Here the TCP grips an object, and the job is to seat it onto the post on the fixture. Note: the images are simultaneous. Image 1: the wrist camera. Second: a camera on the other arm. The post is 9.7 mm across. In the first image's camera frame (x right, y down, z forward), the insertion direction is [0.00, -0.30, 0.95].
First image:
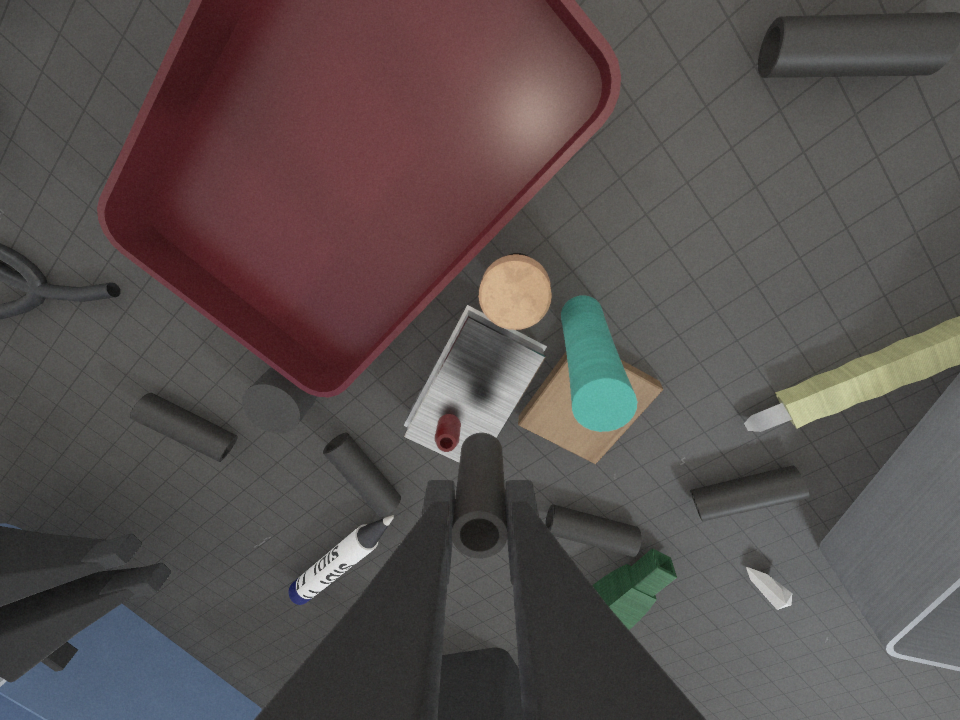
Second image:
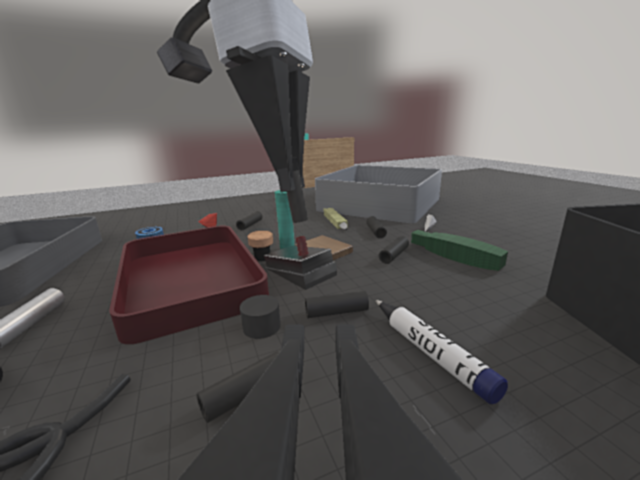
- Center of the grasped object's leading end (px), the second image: [300, 221]
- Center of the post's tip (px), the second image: [300, 236]
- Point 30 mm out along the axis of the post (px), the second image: [293, 202]
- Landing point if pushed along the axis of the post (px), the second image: [302, 233]
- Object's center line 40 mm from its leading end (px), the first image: [479, 524]
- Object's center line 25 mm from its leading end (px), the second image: [295, 193]
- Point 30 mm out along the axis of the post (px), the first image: [439, 488]
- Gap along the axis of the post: 11.8 mm

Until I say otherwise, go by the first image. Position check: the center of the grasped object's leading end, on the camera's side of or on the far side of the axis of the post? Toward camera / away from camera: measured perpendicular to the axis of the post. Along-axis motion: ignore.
Camera's side
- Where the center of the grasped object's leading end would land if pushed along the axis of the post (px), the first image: [481, 435]
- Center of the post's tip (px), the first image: [446, 443]
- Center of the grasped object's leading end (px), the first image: [481, 450]
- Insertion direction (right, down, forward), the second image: [0.17, 0.96, 0.20]
